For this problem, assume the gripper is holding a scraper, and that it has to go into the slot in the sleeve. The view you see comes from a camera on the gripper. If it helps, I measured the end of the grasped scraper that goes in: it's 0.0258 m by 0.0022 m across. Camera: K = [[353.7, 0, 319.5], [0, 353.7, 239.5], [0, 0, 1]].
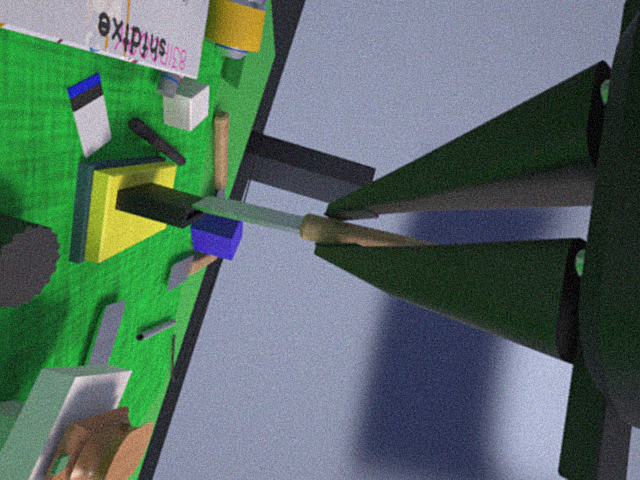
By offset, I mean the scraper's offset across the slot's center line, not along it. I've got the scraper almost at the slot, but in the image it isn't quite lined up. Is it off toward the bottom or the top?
top
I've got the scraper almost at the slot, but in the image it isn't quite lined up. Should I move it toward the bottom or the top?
bottom
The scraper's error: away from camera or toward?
Toward the camera.
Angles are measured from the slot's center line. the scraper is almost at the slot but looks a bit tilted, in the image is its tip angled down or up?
its tip is angled down.
